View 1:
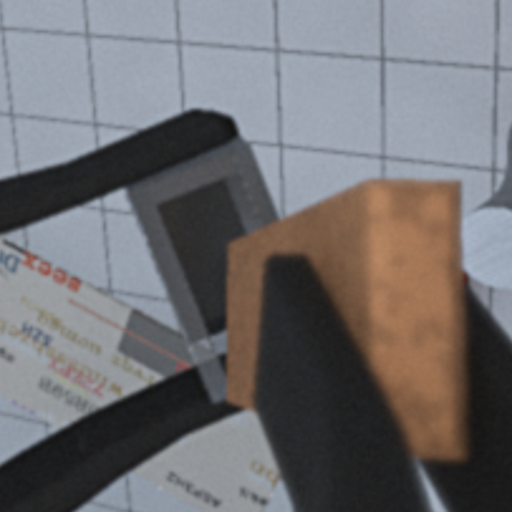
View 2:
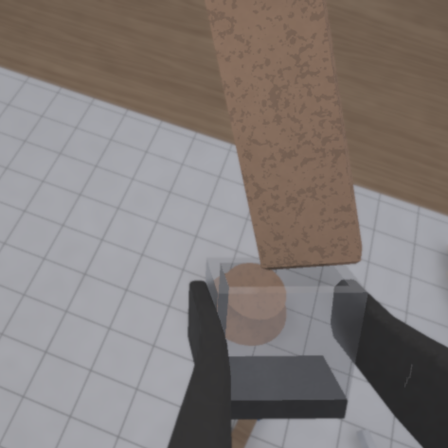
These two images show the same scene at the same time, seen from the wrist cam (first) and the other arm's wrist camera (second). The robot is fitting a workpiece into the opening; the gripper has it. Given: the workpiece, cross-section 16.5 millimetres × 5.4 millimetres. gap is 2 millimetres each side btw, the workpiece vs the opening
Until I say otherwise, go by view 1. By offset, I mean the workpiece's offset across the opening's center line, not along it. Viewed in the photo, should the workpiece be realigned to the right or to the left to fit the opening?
Left
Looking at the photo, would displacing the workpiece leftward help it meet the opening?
Yes
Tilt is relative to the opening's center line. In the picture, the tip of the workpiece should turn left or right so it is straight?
left
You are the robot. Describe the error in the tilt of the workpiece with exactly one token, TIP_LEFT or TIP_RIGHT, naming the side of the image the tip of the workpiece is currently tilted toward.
TIP_RIGHT
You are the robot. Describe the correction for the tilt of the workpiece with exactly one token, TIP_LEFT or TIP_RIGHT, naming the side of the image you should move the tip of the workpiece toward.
TIP_LEFT
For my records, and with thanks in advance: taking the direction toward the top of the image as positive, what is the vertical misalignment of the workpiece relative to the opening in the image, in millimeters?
-4.6 mm
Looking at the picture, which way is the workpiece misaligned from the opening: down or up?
Down
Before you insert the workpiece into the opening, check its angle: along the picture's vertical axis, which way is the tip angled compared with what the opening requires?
Down
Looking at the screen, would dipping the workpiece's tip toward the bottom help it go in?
No
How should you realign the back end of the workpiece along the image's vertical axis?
Tilt it down
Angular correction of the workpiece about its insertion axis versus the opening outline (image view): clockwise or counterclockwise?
counterclockwise
